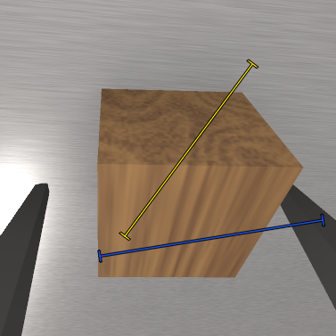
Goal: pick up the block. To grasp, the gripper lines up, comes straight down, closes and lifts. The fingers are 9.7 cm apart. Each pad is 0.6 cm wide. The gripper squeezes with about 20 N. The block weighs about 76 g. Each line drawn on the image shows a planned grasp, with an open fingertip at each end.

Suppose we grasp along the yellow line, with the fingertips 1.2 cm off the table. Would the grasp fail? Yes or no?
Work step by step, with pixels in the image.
Open fingertips: (124, 236) and (252, 63)
Way in: clear.
The fingers overlap it by 2.9 cm from their tips.
Width at the pads: 6.5 cm
Once gripped, the pads press on it about 20° from head-on.
Weight: about 76 g
Center of mass: (169, 185), 0.4 cm horizontally from the middle of where it's gripped
The pads can hold that.
Answer: No
